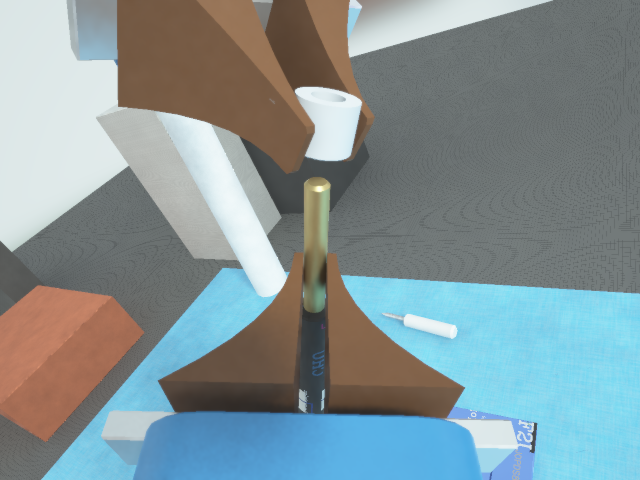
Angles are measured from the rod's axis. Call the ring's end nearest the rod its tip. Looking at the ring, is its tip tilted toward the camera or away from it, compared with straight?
toward
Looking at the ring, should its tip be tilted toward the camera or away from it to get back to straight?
away
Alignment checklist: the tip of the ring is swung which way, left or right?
left
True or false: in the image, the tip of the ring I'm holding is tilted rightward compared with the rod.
False
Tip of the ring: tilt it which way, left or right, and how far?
7.7° to the right
